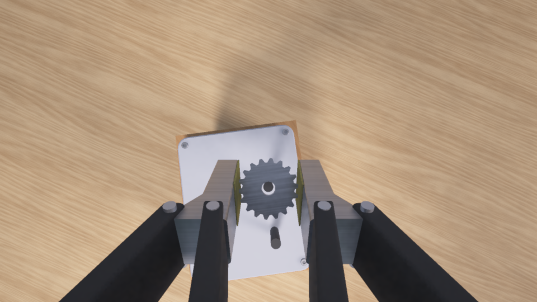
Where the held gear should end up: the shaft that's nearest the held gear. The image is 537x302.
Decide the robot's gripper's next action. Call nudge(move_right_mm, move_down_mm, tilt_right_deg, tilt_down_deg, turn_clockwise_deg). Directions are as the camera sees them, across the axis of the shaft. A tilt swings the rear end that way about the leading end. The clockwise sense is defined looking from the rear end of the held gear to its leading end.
nudge(-0.1, 0.2, 0, 0, 0)

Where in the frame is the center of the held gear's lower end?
(268, 187)

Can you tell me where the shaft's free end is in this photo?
(268, 187)

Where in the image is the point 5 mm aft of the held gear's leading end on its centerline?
(268, 188)

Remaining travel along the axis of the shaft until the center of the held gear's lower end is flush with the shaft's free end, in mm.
Hard to tell from nearly end-on: roughly 3 to 19 mm. A side view would help.

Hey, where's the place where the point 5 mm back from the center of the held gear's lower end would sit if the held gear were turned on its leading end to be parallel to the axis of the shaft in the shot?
(268, 188)

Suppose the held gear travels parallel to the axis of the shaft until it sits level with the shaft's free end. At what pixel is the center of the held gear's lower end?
(268, 186)
